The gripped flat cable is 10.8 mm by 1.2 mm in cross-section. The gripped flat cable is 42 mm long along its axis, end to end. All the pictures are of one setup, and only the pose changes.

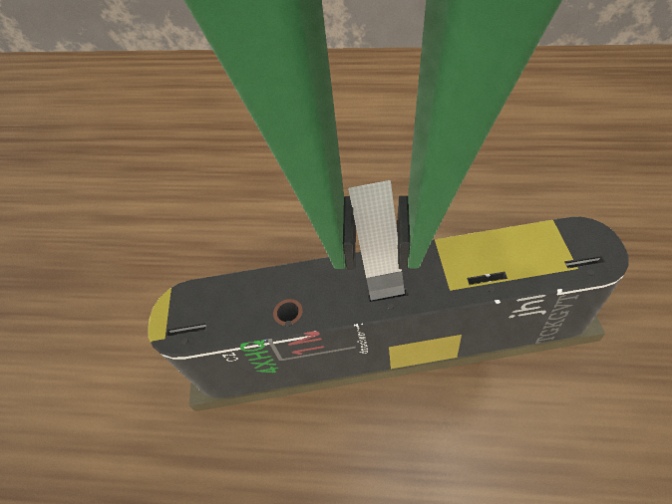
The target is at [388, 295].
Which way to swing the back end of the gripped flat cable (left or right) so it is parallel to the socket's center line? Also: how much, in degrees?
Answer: 3° right
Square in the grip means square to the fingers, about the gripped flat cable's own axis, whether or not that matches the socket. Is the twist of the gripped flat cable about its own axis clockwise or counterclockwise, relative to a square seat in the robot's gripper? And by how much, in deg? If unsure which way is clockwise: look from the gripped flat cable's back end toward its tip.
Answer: 8° counterclockwise
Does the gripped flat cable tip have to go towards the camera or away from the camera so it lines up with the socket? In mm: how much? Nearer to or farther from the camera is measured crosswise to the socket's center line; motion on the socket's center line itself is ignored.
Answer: 0.4 mm away
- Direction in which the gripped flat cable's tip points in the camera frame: [0.13, 0.73, 0.67]

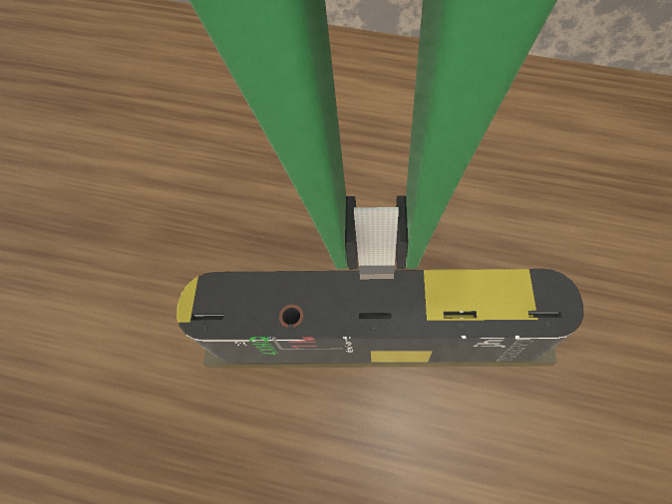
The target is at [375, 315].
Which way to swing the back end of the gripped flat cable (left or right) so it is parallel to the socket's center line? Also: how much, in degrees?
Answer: 0°
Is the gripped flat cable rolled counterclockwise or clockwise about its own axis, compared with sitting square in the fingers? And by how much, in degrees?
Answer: 0°
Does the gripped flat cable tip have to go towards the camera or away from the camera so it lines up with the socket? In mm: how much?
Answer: 3.1 mm towards
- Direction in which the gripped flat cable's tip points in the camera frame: [0.02, 0.45, 0.89]

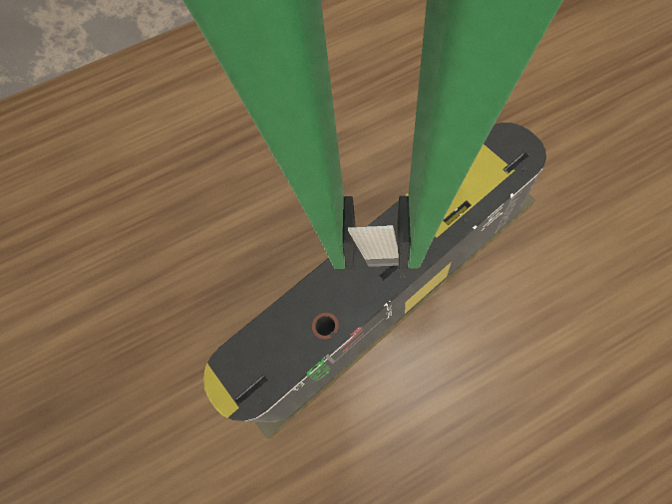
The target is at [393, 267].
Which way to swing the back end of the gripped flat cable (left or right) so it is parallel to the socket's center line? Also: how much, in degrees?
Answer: 4° right
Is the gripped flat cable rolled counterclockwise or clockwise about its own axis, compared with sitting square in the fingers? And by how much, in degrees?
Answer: 1° counterclockwise
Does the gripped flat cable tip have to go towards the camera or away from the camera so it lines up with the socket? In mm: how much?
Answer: 3.7 mm away
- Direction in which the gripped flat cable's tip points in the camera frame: [0.12, 0.24, 0.96]

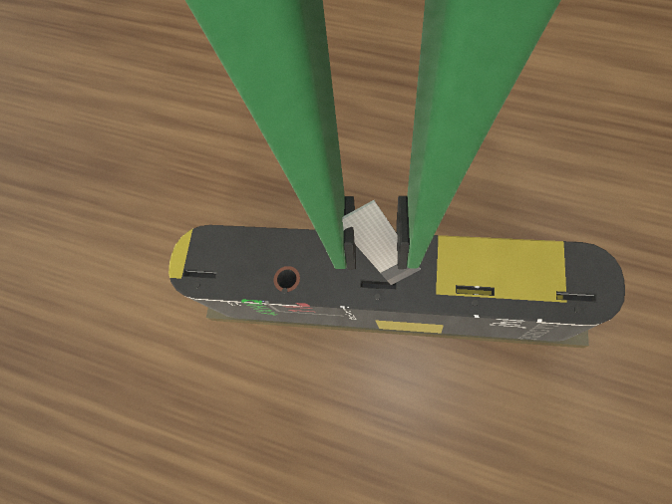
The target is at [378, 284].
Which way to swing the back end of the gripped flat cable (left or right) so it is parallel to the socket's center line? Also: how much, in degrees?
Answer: 15° right
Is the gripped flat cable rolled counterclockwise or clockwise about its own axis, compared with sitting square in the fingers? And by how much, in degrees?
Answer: 21° counterclockwise
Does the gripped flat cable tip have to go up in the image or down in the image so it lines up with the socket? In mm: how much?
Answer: 0.9 mm down
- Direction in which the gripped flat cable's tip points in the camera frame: [0.35, 0.43, 0.83]

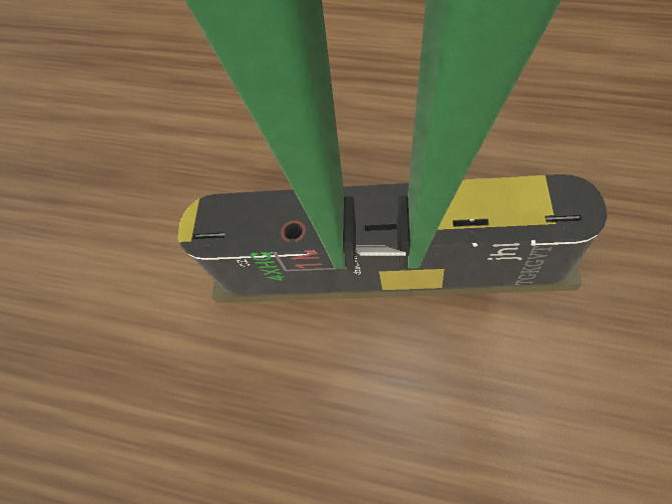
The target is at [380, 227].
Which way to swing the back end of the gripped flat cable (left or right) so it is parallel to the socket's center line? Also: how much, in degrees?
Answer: 6° left
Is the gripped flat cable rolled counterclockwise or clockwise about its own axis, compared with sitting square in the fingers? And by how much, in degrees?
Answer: 0°
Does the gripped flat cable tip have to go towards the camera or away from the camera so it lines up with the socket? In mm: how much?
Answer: 11.7 mm away
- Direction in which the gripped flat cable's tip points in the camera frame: [-0.09, -0.03, 1.00]

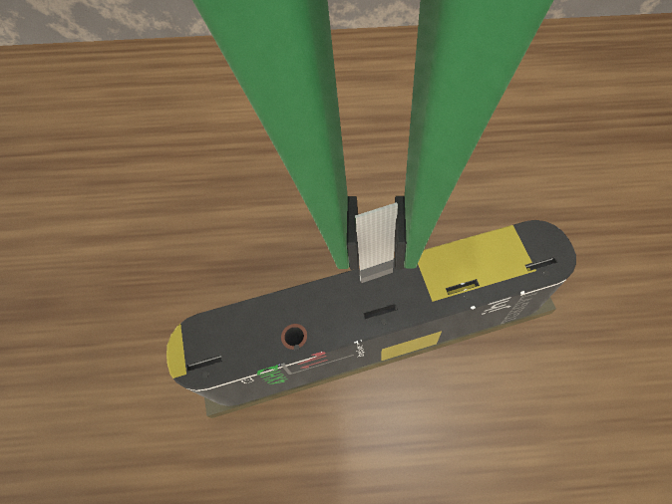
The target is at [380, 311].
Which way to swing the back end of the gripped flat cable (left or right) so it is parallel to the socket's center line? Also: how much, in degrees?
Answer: 0°
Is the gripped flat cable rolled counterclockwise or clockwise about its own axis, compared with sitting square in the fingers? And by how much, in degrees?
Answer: 20° counterclockwise
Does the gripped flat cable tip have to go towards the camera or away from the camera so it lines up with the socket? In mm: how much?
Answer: 4.5 mm towards
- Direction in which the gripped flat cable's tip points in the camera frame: [0.01, 0.44, 0.90]

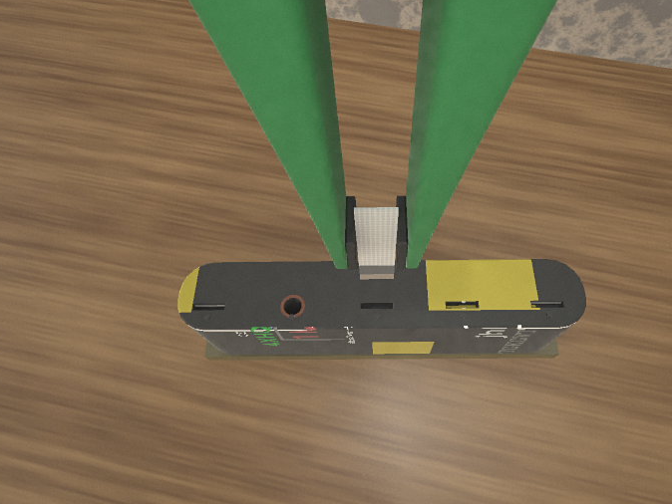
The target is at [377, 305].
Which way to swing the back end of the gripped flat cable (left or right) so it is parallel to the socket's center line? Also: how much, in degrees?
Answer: 0°
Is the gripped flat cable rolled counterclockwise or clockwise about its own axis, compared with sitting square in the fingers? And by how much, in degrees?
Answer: 0°
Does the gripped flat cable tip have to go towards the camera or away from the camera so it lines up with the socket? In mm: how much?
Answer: 0.0 mm
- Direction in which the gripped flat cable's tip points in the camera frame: [0.02, 0.45, 0.89]

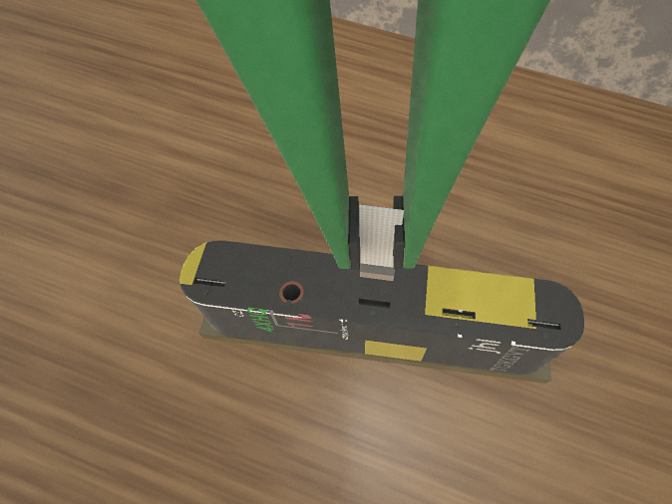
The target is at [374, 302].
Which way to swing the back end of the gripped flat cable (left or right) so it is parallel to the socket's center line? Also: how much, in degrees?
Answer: 0°
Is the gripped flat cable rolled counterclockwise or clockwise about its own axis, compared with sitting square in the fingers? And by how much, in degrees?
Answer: 8° clockwise
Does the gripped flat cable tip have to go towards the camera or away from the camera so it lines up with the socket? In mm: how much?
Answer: 2.1 mm away
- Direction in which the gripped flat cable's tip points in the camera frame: [-0.01, 0.45, 0.89]
